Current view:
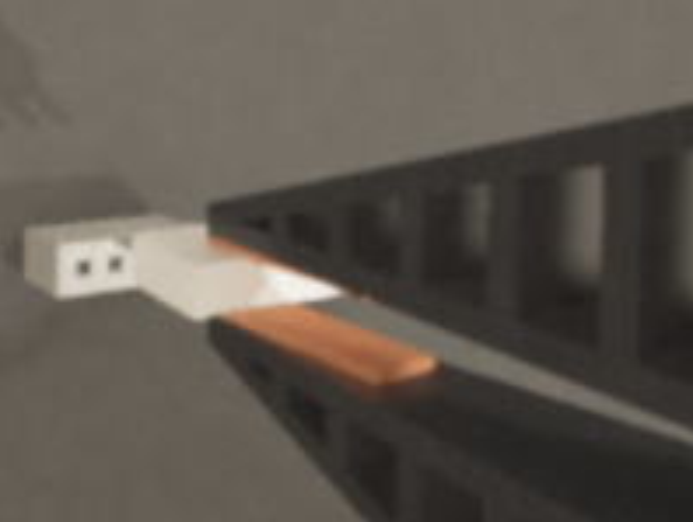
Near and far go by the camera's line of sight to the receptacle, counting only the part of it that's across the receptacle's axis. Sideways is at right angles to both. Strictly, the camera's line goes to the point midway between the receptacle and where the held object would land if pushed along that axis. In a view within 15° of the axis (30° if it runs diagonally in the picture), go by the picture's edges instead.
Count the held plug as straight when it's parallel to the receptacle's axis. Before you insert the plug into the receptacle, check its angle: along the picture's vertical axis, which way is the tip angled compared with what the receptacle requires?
Up

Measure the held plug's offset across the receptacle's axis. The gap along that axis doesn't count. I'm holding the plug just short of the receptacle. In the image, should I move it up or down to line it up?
down

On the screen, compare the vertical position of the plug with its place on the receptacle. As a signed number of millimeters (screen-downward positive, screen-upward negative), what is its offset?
-6.1 mm

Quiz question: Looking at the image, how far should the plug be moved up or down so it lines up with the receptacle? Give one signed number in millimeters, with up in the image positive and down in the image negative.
-6.1 mm

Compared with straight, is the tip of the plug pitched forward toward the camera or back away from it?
The tip is pitched back away from the camera.

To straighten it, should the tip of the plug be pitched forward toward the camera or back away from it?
The tip should be pitched forward toward the camera.

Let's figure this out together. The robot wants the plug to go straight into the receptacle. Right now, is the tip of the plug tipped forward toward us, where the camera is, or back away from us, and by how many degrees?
Back away from us, 2 degrees.
